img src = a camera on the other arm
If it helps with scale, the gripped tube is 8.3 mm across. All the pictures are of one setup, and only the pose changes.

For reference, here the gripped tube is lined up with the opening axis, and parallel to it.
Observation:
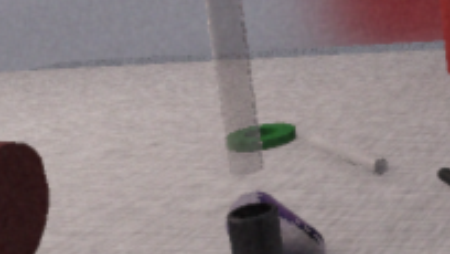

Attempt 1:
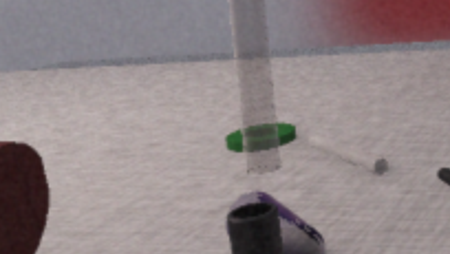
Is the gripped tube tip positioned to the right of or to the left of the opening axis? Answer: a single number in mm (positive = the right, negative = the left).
3.9
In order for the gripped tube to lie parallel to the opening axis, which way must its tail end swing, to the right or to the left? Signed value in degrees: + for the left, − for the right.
2
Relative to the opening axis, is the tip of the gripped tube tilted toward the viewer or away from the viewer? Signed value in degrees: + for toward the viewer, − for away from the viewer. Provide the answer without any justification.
5
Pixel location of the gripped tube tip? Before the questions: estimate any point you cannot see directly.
[263, 169]
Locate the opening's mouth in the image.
[252, 210]

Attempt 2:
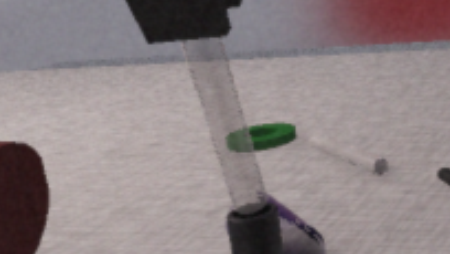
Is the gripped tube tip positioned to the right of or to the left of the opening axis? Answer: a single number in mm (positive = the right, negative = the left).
-0.1
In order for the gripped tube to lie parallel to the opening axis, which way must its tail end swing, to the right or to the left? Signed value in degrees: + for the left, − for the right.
-7
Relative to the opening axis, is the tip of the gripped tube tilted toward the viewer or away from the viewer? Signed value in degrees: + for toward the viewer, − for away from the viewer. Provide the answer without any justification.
-23
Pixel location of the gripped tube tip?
[250, 201]
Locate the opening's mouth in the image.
[252, 210]

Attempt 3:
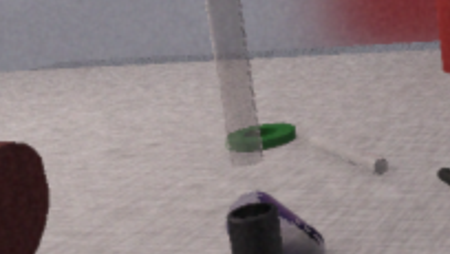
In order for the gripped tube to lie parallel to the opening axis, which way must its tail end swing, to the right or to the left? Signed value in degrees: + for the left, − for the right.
-1
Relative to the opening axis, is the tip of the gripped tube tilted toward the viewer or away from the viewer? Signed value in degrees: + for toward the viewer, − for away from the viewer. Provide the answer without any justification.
0
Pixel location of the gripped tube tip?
[247, 161]
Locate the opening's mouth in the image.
[252, 210]

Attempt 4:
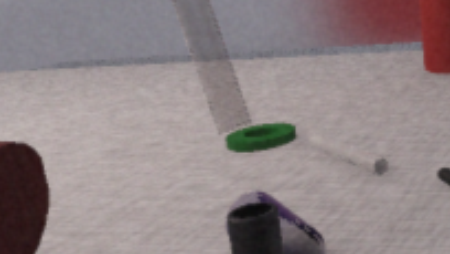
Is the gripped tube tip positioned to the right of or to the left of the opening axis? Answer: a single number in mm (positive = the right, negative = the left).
-1.4
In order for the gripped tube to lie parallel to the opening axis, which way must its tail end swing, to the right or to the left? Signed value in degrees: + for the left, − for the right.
-11
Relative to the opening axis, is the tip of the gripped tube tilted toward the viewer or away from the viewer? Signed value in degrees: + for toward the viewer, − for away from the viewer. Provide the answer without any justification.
8
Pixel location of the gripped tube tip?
[234, 127]
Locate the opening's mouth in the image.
[252, 210]

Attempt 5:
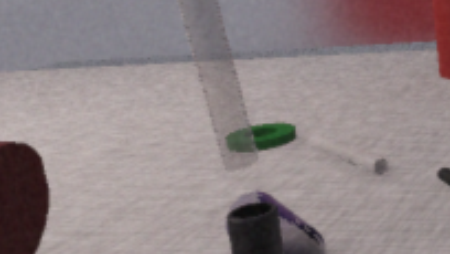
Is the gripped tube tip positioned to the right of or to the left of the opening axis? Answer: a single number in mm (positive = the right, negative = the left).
-1.0
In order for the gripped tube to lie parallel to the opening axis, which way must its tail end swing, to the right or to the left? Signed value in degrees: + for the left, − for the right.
-7
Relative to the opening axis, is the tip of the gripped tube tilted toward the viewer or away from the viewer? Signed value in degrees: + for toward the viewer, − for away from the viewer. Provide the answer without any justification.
-7
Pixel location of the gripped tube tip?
[241, 162]
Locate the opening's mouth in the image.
[252, 210]
